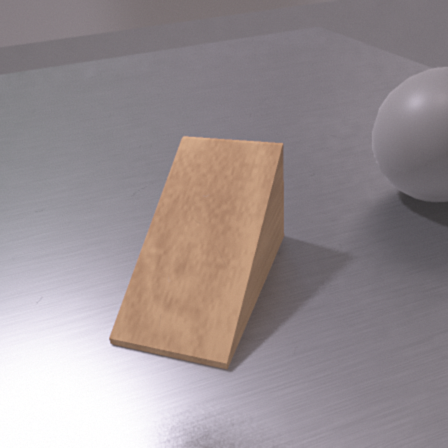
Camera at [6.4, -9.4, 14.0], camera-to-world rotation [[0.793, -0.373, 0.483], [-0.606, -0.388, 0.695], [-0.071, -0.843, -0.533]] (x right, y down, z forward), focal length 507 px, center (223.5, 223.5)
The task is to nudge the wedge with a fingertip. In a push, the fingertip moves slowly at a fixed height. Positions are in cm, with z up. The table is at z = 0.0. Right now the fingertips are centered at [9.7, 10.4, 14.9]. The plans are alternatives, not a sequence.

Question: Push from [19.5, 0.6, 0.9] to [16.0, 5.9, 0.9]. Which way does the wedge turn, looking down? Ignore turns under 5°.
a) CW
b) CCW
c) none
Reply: a

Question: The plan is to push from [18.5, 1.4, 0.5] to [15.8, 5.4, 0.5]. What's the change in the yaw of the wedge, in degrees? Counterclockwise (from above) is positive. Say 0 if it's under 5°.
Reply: -33

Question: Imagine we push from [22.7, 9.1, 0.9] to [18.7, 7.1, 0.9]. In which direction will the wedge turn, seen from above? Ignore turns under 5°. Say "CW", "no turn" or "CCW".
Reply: no turn

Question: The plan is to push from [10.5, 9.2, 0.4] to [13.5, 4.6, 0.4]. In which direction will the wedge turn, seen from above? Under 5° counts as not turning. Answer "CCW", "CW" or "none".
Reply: CCW

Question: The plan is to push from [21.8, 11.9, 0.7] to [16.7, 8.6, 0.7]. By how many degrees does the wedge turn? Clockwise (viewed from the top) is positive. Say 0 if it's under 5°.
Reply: -32

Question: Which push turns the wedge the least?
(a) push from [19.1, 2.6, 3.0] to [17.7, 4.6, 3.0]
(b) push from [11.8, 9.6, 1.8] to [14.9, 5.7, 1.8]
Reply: (a)

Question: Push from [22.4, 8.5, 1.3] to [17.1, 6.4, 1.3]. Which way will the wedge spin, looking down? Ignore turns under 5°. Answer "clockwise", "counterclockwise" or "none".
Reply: none
